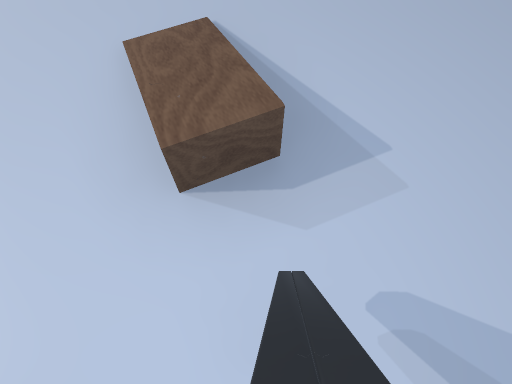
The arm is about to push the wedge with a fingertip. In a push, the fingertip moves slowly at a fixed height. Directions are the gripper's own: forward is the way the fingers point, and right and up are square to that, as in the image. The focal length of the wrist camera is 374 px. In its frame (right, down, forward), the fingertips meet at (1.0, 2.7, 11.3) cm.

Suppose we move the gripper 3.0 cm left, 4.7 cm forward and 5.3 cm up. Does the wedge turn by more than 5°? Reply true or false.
false

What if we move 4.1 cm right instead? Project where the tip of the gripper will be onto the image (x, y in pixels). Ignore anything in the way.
(425, 280)

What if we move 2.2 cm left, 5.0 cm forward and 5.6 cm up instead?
(227, 88)

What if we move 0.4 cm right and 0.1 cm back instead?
(303, 281)
